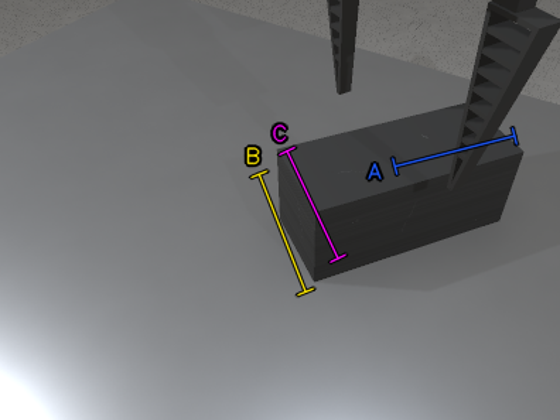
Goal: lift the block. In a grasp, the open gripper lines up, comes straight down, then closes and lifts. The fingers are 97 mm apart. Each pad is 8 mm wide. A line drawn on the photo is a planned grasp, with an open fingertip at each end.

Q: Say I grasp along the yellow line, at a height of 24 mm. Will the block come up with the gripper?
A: No
